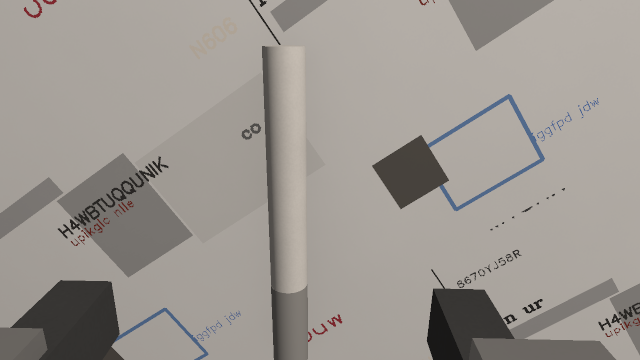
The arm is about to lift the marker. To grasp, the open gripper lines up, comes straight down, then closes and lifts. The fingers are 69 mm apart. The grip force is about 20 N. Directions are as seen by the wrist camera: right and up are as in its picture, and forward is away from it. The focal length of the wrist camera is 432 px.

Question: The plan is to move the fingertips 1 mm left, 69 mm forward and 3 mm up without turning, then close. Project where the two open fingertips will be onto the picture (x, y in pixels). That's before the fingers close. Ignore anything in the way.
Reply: (199, 245) and (380, 249)

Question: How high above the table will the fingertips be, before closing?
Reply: 26 mm

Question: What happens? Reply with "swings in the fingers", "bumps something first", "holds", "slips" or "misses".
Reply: misses
